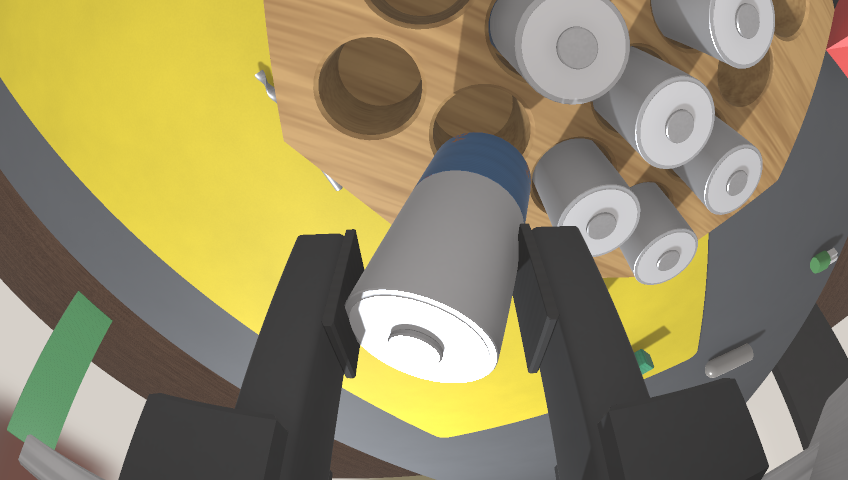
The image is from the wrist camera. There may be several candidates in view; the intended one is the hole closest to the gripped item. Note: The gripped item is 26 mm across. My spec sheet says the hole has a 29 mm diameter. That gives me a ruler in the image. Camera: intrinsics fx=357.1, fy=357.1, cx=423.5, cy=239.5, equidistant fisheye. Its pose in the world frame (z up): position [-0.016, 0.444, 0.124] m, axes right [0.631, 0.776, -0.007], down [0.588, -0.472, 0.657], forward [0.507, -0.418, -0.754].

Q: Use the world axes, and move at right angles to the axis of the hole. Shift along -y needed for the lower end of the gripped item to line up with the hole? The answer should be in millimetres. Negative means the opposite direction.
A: -5
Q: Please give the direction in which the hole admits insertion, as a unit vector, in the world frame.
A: [0.00, 0.00, -1.00]
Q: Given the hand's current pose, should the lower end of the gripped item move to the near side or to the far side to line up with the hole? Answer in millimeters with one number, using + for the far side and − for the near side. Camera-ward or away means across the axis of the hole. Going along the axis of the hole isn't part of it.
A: -4
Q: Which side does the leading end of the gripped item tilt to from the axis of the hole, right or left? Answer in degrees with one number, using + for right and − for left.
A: 17
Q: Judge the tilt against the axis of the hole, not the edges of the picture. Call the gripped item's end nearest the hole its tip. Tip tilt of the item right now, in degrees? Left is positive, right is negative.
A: -17°
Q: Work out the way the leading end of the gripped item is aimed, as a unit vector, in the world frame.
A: [0.17, 0.26, -0.95]
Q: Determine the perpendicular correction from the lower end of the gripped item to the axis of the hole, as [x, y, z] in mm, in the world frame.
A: [-2.1, 4.8, 0.0]
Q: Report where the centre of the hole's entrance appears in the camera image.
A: (483, 135)
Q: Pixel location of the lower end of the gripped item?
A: (480, 178)
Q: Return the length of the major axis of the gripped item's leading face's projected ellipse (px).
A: 101
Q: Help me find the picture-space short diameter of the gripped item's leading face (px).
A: 84
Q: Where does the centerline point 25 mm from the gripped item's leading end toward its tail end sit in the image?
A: (456, 241)
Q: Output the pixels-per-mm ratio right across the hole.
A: 3.4
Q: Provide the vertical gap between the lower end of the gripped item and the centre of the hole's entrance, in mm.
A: 16
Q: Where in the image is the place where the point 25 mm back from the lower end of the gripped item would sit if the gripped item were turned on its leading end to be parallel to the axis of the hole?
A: (495, 243)
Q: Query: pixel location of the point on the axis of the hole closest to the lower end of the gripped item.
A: (491, 162)
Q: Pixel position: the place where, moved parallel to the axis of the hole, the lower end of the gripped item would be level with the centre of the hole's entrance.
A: (473, 149)
